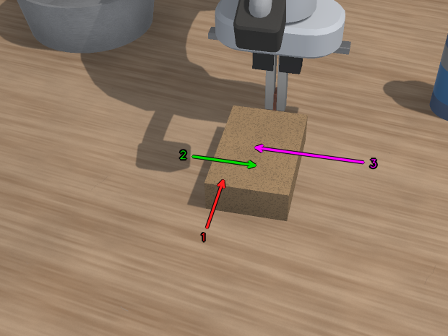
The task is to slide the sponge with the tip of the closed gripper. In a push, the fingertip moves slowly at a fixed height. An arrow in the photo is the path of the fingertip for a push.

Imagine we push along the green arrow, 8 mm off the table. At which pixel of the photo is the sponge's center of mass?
(258, 160)

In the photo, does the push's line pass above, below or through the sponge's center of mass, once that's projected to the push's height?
Through it

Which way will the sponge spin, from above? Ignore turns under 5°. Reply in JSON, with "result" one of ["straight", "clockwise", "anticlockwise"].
{"result": "straight"}
